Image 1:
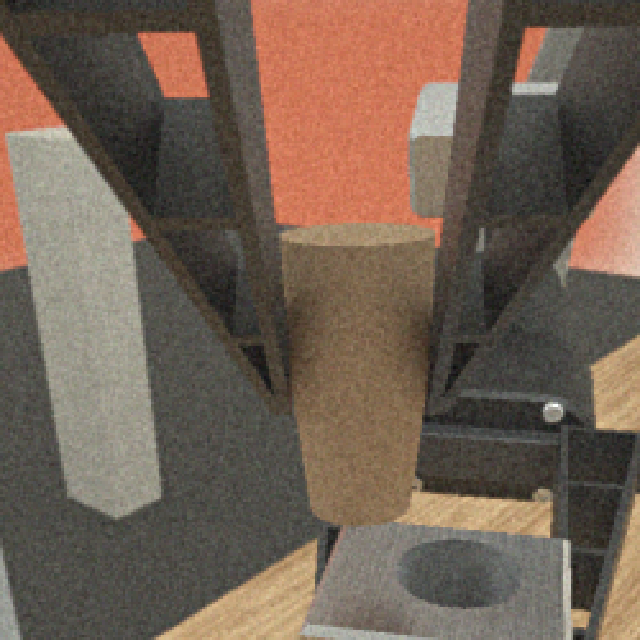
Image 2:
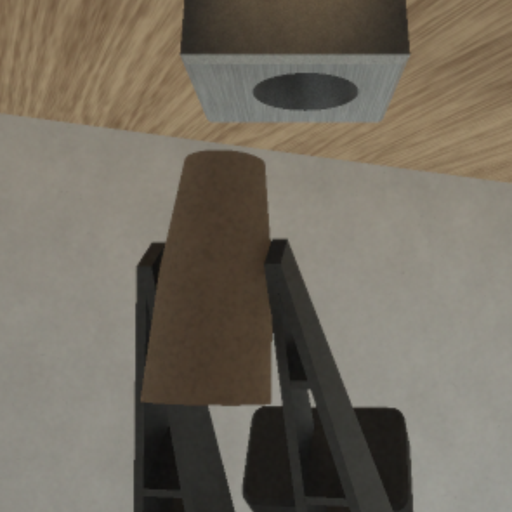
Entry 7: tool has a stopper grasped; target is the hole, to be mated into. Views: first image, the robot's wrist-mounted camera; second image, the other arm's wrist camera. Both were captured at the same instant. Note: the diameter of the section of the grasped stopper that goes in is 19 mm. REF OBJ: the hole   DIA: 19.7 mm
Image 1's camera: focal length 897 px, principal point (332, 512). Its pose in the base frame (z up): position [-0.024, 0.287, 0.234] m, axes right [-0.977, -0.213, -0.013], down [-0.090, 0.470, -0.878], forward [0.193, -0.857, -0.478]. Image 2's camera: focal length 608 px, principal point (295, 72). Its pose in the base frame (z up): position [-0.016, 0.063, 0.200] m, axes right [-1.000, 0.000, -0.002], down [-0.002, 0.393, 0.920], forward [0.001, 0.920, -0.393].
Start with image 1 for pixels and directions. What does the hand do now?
Swing the stopper's rear end 3.6 degrees to the near side, pivoting on its tip. Move the stopper 15 mm right and 2 mm to the far side. Then guide it straight in.
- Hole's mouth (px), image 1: (458, 571)
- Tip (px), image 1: (360, 504)
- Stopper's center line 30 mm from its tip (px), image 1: (358, 300)
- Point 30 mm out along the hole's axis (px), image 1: (470, 388)
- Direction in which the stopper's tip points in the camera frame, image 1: [0.02, 0.90, 0.43]
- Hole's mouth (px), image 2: (305, 93)
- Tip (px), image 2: (225, 162)
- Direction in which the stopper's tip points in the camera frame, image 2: [0.02, -0.90, 0.44]
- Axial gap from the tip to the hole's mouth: 12 mm
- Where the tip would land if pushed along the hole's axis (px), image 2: (227, 100)
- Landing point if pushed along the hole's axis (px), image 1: (360, 574)
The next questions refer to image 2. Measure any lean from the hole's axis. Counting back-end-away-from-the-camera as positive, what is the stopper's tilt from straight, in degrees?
-3.4 degrees
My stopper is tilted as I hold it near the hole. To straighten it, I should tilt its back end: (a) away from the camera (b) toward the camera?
a
